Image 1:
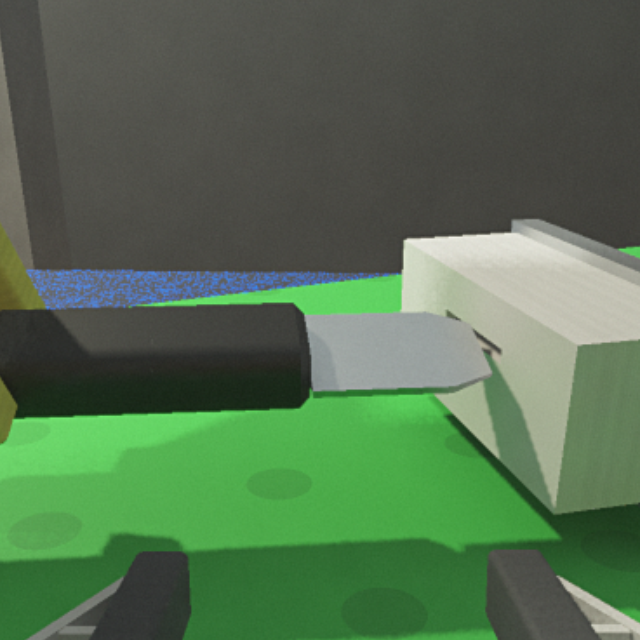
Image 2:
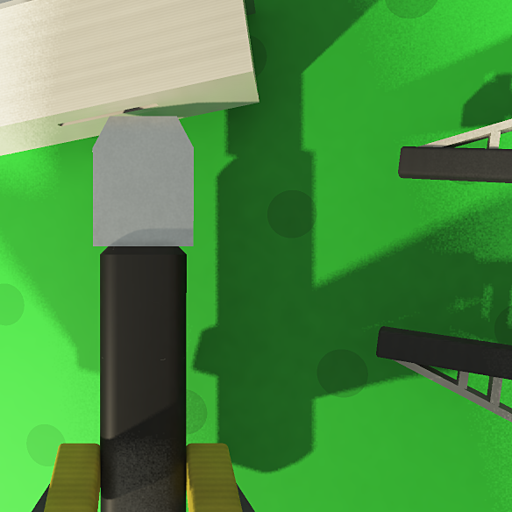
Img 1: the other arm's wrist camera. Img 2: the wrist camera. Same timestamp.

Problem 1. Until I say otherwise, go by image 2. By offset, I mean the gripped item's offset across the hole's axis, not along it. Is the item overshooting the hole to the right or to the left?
right

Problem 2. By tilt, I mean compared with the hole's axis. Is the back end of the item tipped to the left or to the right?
left

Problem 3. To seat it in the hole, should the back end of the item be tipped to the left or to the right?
right

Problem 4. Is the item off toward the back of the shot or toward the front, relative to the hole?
Toward the front

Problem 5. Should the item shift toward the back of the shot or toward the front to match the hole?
Toward the back

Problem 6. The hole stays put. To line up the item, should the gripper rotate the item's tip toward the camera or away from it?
Rotate the tip 2° away from the camera.

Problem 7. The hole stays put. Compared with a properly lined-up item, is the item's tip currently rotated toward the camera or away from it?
The tip is rotated 2° toward the camera.
